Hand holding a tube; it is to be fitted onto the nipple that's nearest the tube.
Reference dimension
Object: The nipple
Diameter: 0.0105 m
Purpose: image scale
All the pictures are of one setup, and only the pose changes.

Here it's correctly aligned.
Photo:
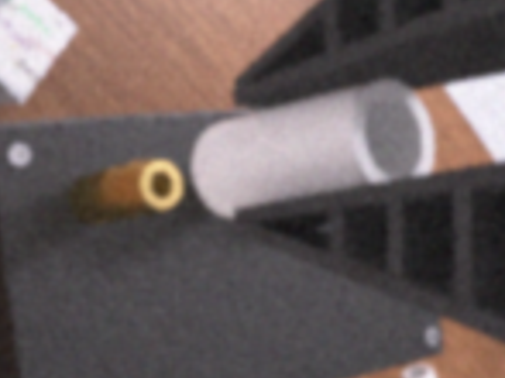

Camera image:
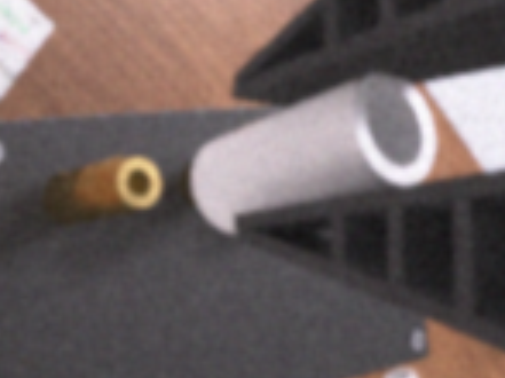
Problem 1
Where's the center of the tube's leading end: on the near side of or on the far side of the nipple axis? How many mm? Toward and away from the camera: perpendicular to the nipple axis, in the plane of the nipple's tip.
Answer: 5.5 mm to the far side
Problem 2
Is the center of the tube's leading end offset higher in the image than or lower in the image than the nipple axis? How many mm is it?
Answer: 3.5 mm lower

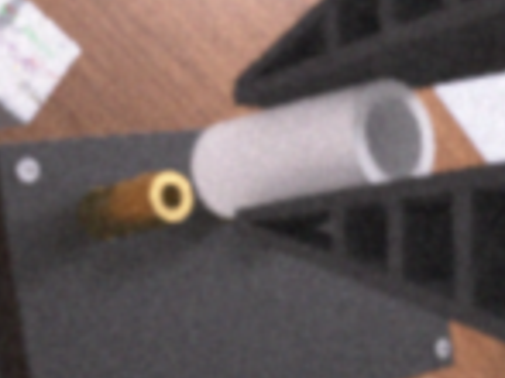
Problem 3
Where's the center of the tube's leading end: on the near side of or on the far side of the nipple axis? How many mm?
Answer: 1.0 mm to the near side
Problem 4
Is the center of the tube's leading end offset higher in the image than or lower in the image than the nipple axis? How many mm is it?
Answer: 1.7 mm higher

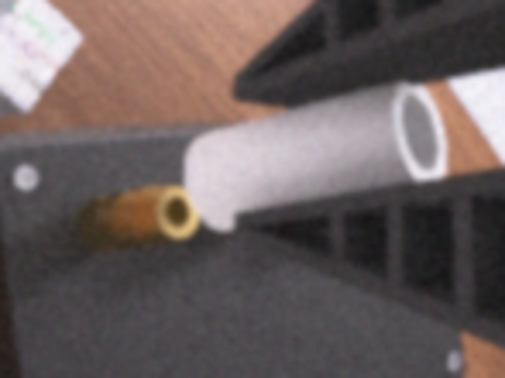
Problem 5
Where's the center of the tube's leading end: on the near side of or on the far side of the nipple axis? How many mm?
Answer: 0.8 mm to the far side
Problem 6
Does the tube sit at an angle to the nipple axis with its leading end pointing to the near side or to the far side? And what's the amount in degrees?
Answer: 17 degrees to the near side
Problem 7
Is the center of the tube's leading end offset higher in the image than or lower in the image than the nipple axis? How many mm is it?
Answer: 3.6 mm higher

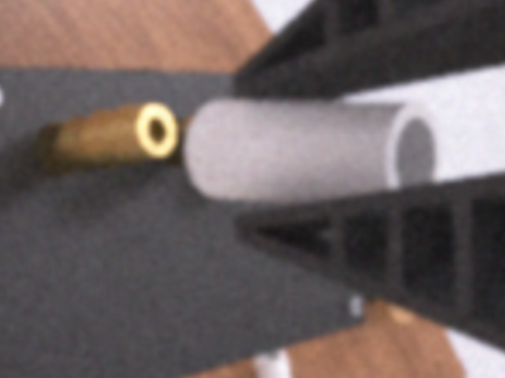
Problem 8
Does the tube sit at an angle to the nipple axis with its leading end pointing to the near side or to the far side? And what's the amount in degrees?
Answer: 3 degrees to the far side
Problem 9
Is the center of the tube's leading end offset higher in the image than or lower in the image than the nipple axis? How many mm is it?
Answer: 4.6 mm lower
